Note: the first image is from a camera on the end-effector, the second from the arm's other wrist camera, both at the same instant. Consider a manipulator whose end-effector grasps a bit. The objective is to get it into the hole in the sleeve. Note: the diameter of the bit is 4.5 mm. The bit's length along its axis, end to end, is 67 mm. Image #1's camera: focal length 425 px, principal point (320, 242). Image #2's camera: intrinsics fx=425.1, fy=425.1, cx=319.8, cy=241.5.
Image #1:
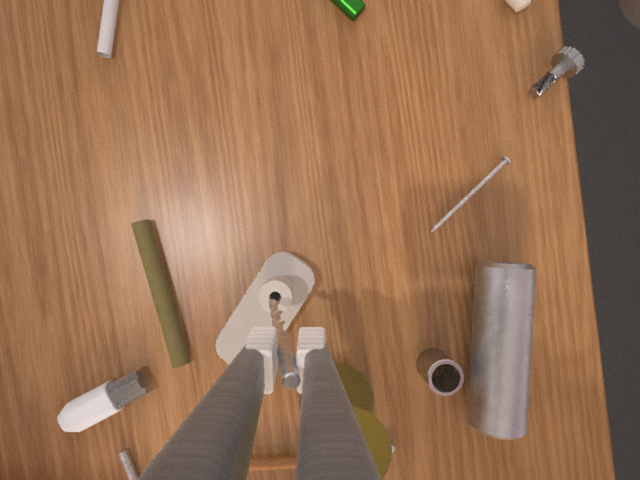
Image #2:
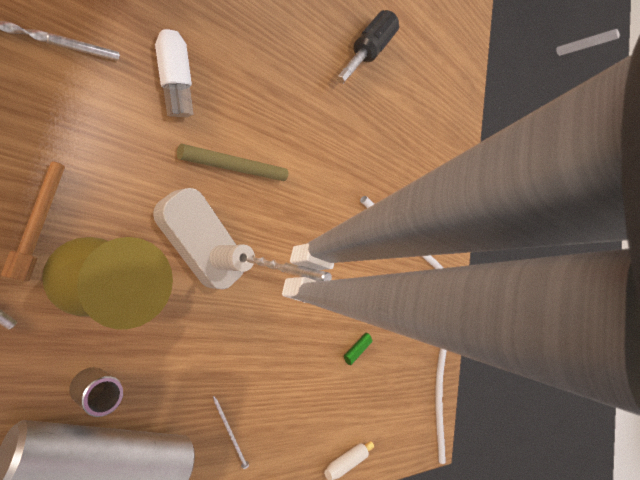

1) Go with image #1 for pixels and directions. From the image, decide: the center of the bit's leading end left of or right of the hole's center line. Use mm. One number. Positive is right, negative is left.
0.2

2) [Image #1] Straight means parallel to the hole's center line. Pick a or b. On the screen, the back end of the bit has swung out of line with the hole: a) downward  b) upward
a

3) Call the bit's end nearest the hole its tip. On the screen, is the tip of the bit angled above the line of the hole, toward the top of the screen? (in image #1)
Yes

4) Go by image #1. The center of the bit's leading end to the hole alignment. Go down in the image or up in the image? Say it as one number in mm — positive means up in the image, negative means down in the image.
1.0

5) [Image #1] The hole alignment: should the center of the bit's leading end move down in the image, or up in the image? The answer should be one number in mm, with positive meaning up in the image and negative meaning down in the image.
1.0

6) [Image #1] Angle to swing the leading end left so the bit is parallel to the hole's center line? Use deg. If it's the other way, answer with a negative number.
-7.9
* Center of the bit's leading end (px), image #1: (274, 302)
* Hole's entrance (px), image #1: (275, 297)
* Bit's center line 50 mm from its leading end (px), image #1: (285, 353)
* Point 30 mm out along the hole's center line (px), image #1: (268, 310)
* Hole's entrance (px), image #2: (243, 258)
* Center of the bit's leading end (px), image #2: (249, 258)
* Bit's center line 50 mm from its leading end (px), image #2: (303, 272)
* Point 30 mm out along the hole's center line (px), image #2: (280, 259)
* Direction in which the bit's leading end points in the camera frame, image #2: [-0.56, -0.08, 0.82]
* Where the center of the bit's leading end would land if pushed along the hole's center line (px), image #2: (242, 257)
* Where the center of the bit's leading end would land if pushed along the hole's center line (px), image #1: (275, 299)

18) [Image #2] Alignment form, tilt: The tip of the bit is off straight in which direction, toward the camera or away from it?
The tip is off straight by 9.5° away from the camera.

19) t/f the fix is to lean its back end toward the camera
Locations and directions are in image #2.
false

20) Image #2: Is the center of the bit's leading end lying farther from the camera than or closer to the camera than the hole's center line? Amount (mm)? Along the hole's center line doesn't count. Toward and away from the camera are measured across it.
Closer, 1.0 mm

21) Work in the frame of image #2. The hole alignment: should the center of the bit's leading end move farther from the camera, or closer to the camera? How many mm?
Farther, 1.0 mm
